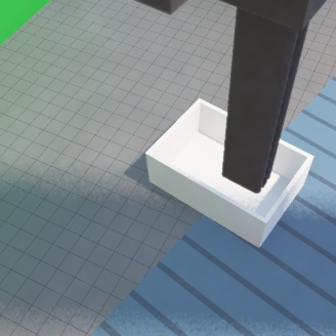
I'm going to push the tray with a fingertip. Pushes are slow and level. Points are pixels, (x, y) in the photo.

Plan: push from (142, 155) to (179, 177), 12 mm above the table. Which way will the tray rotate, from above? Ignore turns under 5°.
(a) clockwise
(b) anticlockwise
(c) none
b
